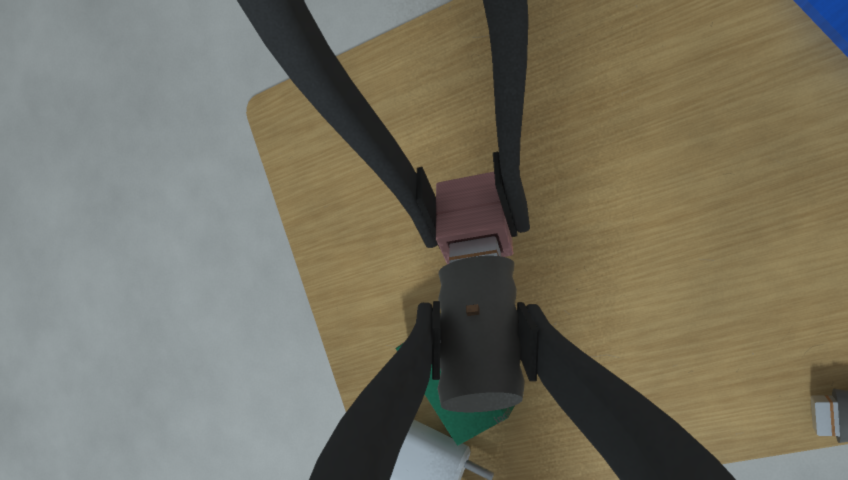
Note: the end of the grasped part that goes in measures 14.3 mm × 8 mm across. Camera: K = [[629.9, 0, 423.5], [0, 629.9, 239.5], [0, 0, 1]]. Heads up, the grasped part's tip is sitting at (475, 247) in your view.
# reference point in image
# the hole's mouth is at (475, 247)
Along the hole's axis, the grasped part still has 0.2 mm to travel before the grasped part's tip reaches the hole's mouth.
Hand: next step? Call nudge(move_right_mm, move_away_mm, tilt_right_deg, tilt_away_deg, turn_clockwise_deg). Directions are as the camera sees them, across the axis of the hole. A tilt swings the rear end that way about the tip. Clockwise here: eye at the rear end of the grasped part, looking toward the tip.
nudge(0.0, 0.1, 0, 0, 0)

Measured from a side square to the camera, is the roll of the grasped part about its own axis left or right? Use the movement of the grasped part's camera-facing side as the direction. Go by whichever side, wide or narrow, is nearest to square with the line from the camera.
Left

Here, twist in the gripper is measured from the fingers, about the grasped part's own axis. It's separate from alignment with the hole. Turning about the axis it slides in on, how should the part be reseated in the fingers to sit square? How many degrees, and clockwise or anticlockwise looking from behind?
16 degrees clockwise

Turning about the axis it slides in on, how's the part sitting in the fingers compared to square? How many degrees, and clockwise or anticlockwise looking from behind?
16 degrees anticlockwise

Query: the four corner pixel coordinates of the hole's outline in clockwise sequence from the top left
(446, 242), (497, 233), (503, 252), (454, 260)

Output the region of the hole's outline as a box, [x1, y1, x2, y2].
[446, 233, 503, 260]

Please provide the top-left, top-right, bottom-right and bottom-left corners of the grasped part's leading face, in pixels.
(450, 243), (494, 236), (499, 251), (456, 258)

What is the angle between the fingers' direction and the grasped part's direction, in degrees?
42

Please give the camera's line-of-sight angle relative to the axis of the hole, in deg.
52

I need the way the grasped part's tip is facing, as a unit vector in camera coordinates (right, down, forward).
[0.02, -0.78, 0.63]

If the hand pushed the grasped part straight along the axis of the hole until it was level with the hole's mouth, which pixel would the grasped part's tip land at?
(475, 247)
